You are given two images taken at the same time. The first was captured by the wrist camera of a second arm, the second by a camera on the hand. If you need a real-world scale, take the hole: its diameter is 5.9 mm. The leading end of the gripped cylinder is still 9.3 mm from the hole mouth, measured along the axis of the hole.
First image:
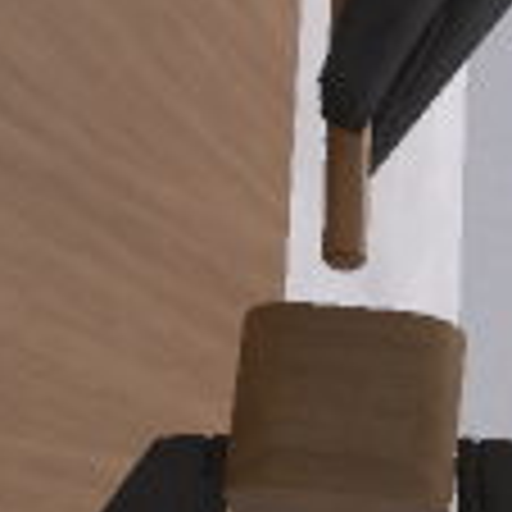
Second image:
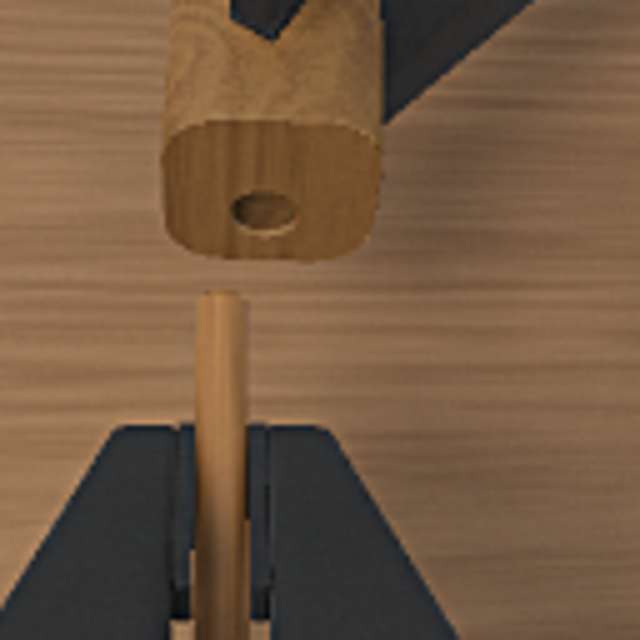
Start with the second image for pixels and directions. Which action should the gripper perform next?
Tilt the gripped cylinder's back end 4.3 degrees to the near side, pivoting on its tip. Move the gripped cylinder 3 mm right. Then push it straight in.
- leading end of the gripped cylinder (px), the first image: (344, 265)
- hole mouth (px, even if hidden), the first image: (327, 343)
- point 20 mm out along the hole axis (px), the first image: (349, 145)
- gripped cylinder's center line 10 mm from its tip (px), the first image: (347, 168)
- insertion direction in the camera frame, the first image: [-0.10, 0.97, -0.20]
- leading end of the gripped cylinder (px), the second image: (222, 299)
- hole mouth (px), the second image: (264, 214)
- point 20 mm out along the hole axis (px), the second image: (259, 412)
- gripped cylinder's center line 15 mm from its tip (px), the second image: (221, 459)
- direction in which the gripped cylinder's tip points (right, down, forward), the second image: [0.00, -0.94, 0.34]
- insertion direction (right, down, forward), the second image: [0.03, -0.91, 0.41]
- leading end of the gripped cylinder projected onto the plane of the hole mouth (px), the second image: (225, 210)
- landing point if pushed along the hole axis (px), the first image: (334, 355)
